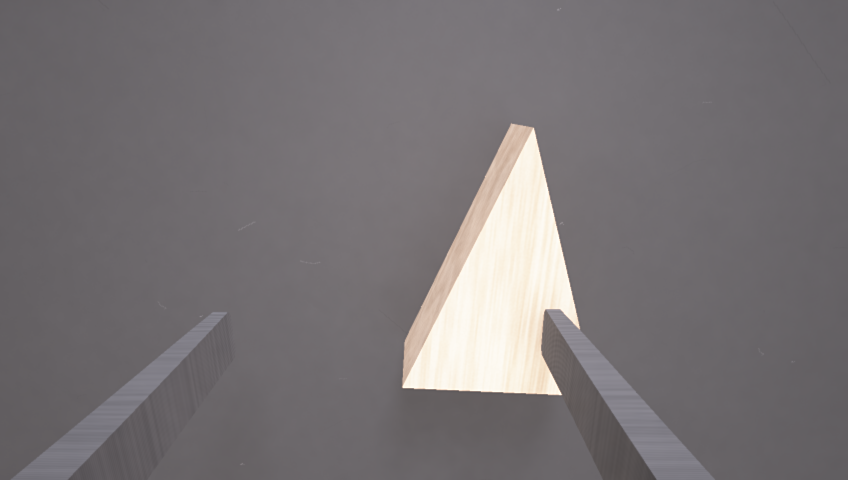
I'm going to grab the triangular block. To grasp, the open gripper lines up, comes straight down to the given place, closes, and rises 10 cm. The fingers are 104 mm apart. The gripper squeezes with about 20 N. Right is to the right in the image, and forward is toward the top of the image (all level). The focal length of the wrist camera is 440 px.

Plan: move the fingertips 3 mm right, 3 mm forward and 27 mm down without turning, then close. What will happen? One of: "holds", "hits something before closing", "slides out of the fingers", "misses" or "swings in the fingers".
hits something before closing

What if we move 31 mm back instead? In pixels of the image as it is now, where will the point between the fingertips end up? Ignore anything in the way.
(390, 408)

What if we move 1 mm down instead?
(388, 329)

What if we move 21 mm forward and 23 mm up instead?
(381, 305)
